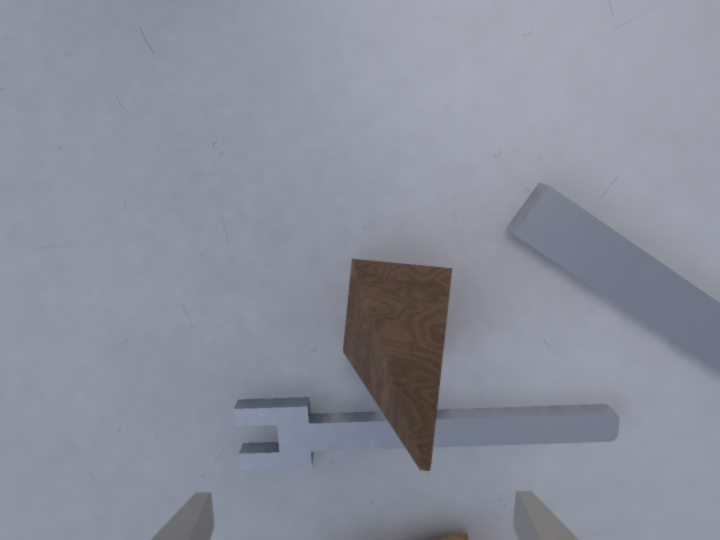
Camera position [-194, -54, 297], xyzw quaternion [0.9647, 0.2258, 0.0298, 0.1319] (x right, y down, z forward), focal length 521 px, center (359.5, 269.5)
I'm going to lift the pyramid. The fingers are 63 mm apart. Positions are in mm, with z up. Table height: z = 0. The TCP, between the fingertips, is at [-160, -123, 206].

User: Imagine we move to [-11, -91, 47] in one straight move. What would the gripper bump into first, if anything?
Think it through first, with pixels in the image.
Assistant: Path of the gripper's tip: [363, 507] to [644, 353]
Height above the table: 206 mm to 47 mm
Nothing is in the way.
Answer: Nothing

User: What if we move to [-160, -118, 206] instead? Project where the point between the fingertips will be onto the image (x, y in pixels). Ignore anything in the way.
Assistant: [374, 489]
